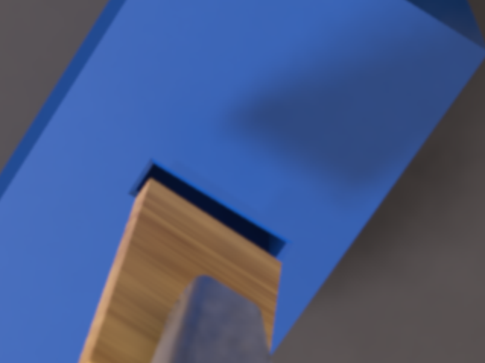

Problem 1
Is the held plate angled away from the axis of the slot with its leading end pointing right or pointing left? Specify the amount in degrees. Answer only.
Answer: 3° right
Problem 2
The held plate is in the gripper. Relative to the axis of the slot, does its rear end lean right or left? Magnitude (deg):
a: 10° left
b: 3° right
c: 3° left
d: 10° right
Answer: c
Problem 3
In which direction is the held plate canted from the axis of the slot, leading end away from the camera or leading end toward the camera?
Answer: toward
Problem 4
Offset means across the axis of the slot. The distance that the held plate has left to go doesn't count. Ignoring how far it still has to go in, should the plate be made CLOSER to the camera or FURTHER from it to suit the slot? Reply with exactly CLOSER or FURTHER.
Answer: FURTHER
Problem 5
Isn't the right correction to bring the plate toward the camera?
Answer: No
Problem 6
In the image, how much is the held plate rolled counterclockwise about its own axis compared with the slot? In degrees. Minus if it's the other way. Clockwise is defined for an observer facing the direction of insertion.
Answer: -1
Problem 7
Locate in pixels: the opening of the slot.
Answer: [211, 218]
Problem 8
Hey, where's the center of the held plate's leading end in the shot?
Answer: [209, 230]
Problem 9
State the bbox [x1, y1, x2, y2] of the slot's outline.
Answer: [134, 164, 287, 271]
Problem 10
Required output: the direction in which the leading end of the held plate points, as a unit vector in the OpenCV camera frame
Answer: [0.11, -0.33, 0.94]
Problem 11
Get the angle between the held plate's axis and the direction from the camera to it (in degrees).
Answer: 26
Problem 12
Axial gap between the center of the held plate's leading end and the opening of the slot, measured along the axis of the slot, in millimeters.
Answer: 10.1 mm
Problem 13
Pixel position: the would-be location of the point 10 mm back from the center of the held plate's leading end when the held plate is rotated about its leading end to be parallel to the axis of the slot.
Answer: [204, 266]
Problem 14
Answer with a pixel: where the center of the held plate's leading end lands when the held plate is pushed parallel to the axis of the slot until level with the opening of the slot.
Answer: [213, 197]
